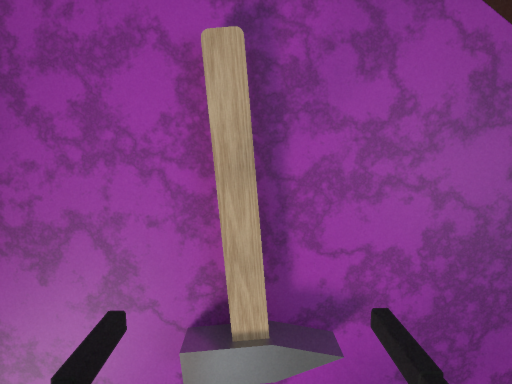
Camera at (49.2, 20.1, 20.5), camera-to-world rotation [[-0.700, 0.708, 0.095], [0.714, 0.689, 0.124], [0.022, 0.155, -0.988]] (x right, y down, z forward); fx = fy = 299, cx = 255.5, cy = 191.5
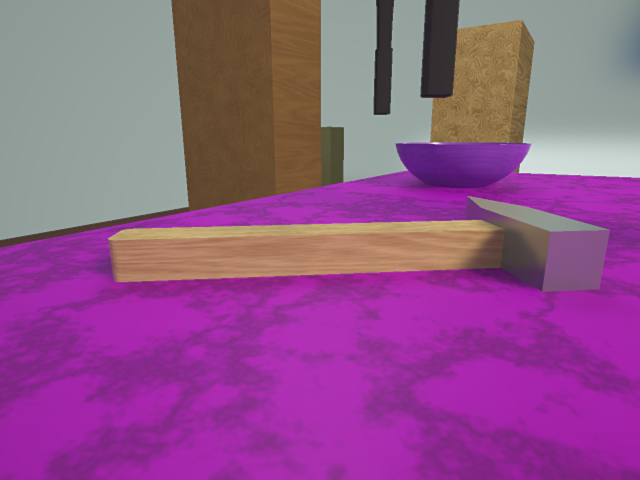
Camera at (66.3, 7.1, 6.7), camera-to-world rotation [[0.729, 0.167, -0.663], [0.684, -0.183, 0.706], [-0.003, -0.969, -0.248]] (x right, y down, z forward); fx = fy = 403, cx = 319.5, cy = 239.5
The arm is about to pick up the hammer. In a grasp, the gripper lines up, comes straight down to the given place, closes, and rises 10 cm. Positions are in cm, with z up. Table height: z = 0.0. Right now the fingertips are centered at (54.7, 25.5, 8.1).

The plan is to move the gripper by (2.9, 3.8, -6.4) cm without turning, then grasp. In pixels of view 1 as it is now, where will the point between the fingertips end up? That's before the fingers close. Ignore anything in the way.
(259, 329)

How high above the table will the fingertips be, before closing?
1.7 cm

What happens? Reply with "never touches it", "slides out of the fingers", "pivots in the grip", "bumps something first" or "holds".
holds
